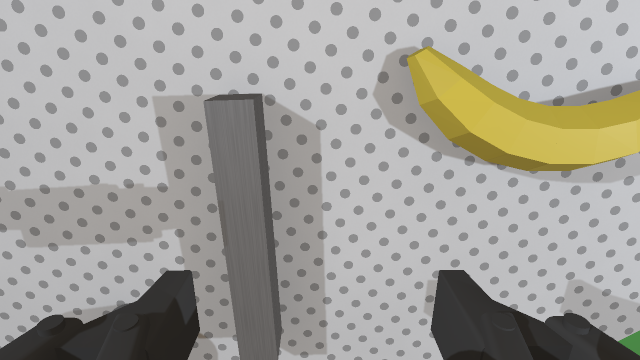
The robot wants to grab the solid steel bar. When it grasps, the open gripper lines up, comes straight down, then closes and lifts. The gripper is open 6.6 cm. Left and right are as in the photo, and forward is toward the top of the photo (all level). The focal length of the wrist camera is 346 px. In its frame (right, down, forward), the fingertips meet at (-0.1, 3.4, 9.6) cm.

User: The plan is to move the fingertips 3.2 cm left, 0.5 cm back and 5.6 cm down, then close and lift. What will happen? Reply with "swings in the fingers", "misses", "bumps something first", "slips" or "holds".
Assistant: misses

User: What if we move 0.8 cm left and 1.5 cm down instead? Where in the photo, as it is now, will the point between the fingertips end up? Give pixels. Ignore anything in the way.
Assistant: (290, 270)

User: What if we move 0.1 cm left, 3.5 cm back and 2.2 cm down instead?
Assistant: (314, 340)
